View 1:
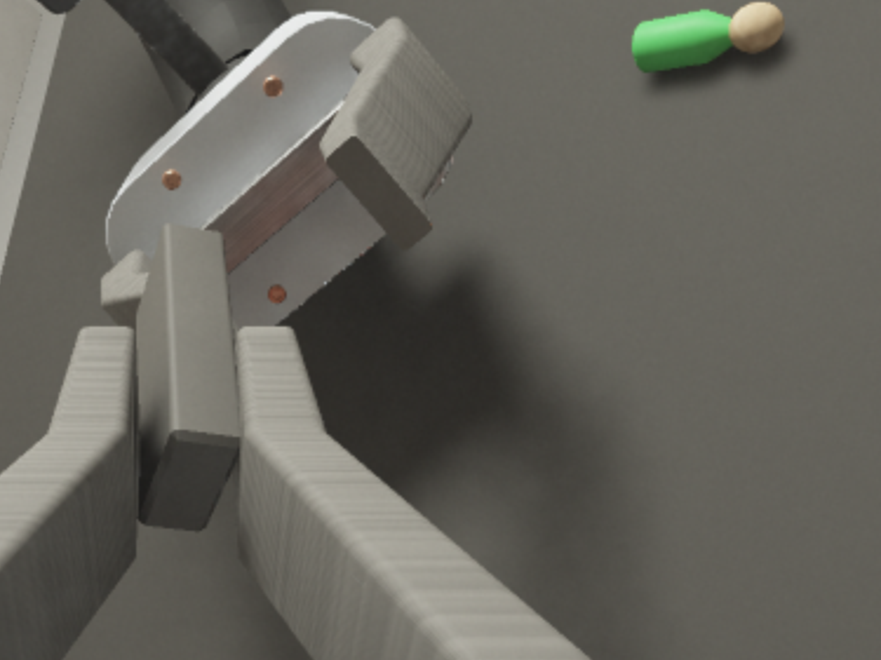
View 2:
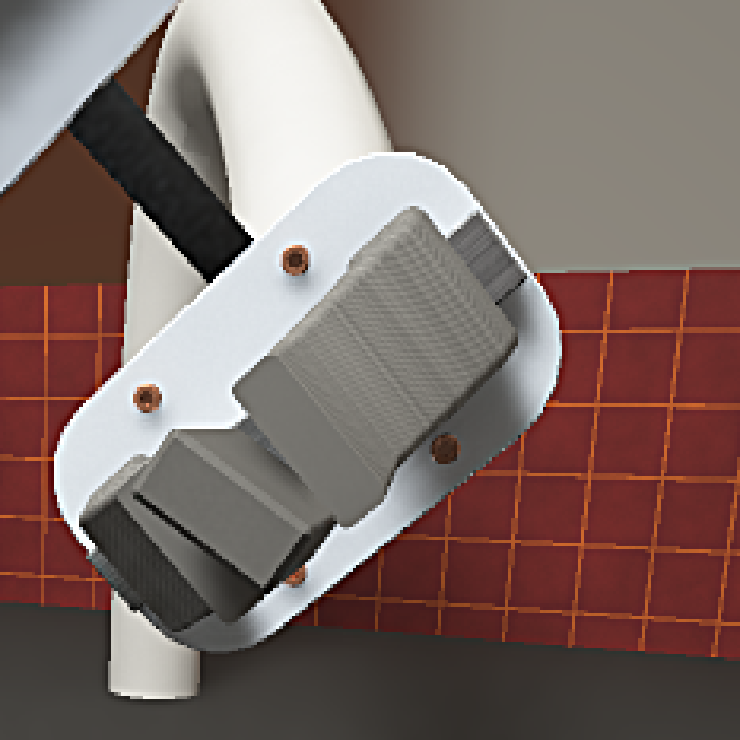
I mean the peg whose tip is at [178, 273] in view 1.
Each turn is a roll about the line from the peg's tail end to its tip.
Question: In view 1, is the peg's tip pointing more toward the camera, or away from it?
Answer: Away
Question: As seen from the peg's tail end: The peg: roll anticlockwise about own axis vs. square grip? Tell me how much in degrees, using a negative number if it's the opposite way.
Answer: -14.4
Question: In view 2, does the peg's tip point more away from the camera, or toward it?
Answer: Toward
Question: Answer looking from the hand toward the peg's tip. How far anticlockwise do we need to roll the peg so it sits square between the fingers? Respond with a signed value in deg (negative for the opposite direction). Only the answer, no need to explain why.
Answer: 14.4
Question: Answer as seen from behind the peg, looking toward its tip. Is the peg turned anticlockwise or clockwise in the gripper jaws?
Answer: Clockwise
